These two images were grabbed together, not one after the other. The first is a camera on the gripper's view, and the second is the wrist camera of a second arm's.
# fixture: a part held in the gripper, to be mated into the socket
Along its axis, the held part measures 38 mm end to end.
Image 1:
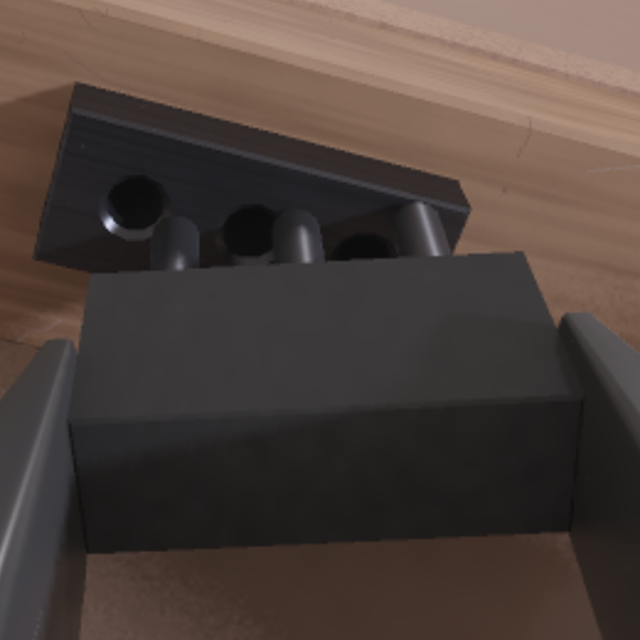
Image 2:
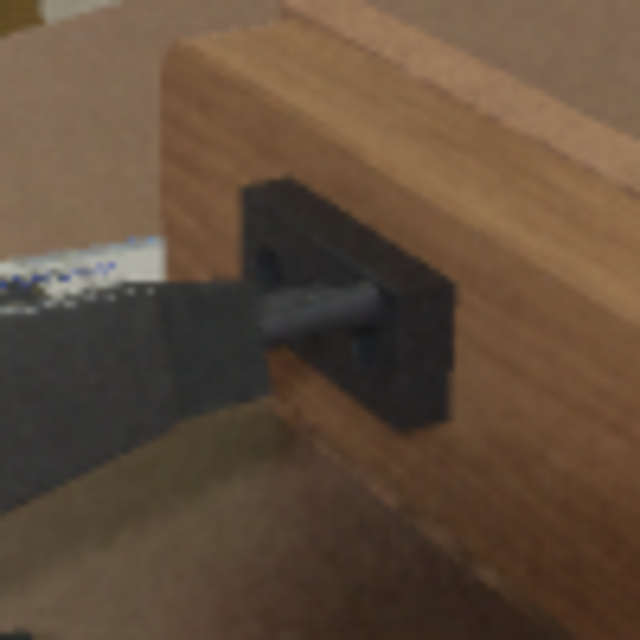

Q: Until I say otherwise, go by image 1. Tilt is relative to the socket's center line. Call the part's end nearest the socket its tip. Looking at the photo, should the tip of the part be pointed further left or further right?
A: It should be pointed further left.

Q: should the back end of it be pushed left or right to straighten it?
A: right

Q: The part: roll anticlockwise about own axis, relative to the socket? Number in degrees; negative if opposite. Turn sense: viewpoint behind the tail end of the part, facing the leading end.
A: 19

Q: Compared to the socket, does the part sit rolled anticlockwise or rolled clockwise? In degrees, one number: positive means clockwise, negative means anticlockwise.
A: -19

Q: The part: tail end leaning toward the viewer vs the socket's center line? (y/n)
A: no

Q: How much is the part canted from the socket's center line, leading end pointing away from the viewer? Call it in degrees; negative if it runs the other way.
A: -2

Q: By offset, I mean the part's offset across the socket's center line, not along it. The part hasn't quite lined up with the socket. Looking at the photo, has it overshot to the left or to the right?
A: It has overshot to the right.

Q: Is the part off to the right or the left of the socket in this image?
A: The right
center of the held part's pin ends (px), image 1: (295, 230)
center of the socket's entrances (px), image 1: (250, 236)
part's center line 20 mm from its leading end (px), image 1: (309, 344)
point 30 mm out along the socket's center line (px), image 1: (270, 408)
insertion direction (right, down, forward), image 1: [-0.02, -0.44, 0.90]
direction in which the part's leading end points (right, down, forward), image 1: [0.00, -0.48, 0.88]
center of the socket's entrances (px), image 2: (314, 305)
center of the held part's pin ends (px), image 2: (326, 301)
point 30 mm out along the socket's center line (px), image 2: (90, 353)
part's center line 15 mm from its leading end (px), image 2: (214, 330)
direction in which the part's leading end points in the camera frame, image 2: [0.92, -0.30, 0.26]
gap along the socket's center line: 1 mm
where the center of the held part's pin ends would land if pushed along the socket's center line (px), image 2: (330, 300)
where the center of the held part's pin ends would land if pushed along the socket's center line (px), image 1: (295, 227)
